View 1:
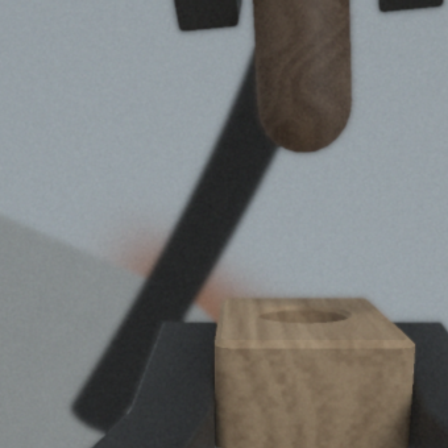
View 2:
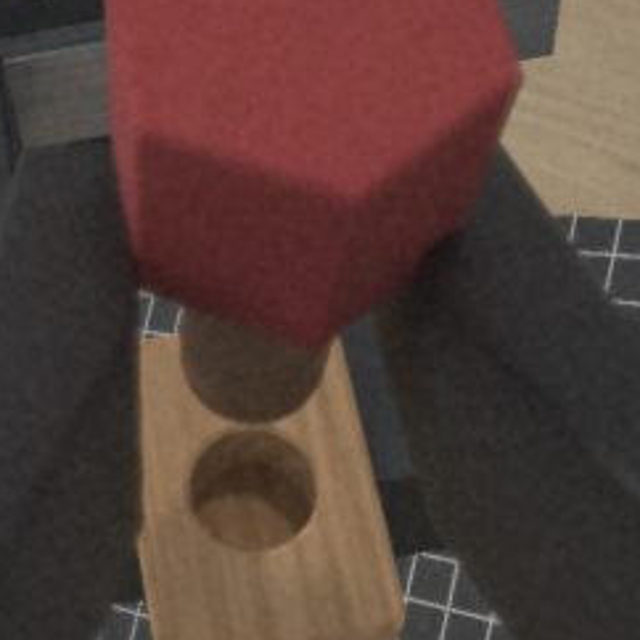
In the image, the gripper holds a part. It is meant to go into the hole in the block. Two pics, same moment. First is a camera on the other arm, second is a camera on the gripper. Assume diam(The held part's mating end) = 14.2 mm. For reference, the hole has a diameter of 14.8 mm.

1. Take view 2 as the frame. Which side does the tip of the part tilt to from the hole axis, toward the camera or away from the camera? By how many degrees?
1 degree away

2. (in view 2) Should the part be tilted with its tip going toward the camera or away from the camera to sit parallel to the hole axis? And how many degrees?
1 degree toward
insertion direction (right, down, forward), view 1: [0.00, 0.96, 0.26]
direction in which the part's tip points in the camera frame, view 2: [0.05, 0.43, 0.90]
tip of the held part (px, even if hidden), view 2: x=248, y=378
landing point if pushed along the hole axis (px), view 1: x=302, y=317
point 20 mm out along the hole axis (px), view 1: x=305, y=188
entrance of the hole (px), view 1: x=303, y=313
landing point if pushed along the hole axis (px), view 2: x=249, y=462

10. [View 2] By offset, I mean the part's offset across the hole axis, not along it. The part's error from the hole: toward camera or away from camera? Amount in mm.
Away from camera, 3.1 mm.
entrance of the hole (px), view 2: x=252, y=487
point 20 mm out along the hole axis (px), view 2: x=252, y=425
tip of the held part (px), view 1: x=306, y=152
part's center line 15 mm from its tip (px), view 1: x=302, y=46
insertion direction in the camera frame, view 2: [0.11, 0.44, 0.89]

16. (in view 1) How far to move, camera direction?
3.1 mm away from the camera.

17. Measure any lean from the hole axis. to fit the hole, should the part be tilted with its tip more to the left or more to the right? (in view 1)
left

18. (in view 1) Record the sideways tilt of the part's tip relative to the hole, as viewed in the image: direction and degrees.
Right, 4°
